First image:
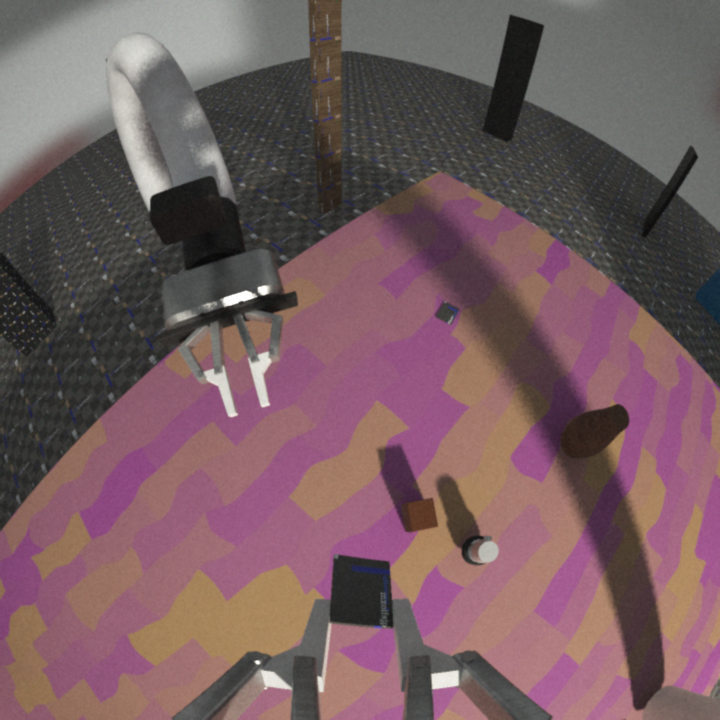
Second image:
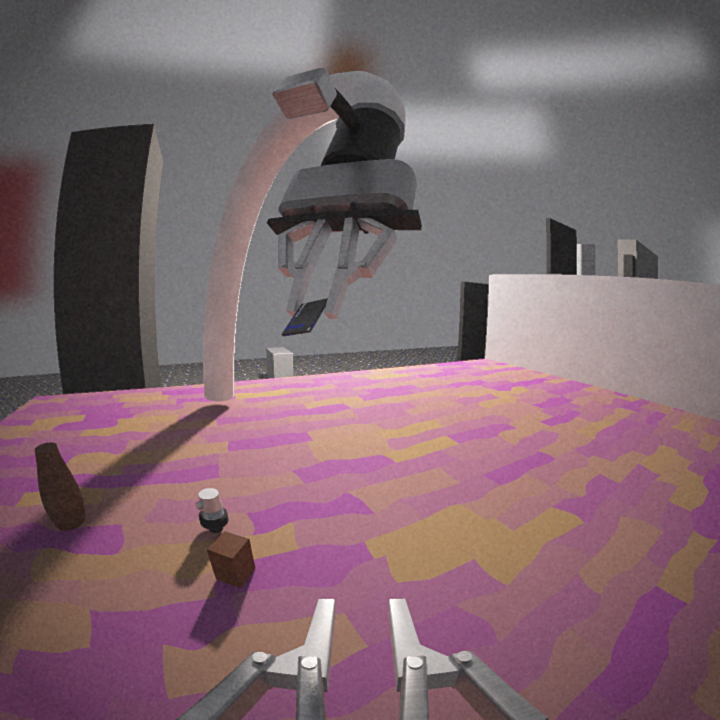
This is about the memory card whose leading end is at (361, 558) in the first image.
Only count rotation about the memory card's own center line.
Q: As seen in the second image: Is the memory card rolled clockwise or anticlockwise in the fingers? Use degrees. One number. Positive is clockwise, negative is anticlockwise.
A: -15
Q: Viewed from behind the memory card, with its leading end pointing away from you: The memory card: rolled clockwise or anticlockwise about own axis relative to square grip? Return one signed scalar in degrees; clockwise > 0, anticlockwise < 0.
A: 15
